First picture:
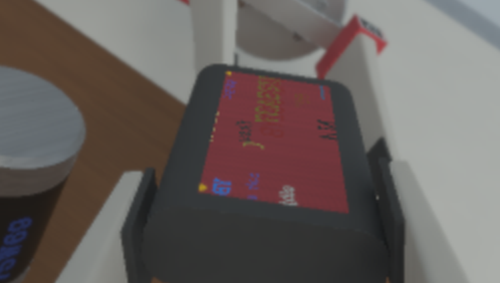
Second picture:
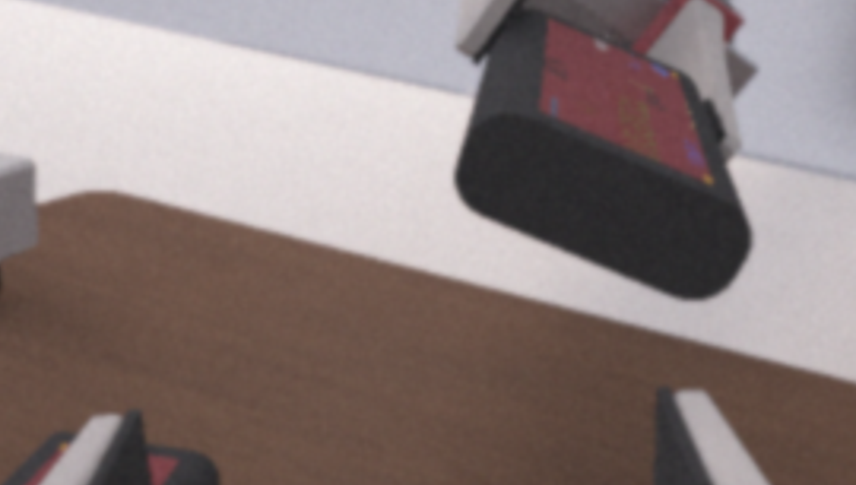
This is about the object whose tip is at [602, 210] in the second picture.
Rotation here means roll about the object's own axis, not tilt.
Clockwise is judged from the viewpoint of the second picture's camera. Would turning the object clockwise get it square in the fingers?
yes
